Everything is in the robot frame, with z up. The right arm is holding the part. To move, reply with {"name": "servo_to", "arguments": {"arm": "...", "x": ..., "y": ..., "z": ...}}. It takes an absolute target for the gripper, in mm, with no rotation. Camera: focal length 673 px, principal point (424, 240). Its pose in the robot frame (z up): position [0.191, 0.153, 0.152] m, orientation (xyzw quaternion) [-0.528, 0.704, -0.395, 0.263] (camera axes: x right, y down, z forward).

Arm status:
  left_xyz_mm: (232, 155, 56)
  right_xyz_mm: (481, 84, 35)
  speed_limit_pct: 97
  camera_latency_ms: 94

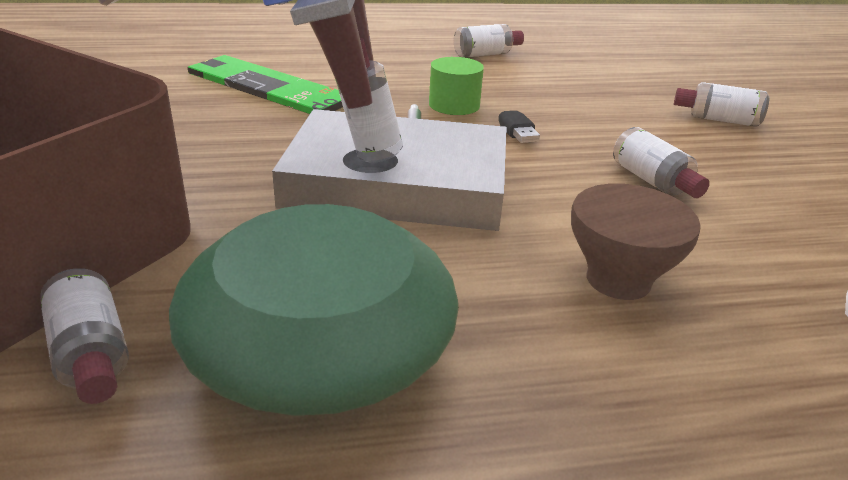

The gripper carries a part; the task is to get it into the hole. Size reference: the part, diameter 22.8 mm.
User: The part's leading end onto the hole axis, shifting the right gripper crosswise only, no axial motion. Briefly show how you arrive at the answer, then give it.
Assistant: Now at (481, 84, 35)
Move by (1, 5, 0)
x: 481 + 1 = 482
y: 84 + 5 = 89
z: 35 + 0 = 35
So: {"name": "servo_to", "arguments": {"arm": "right", "x": 482, "y": 89, "z": 35}}

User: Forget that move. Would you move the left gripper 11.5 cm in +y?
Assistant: {"name": "servo_to", "arguments": {"arm": "left", "x": 232, "y": 270, "z": 56}}
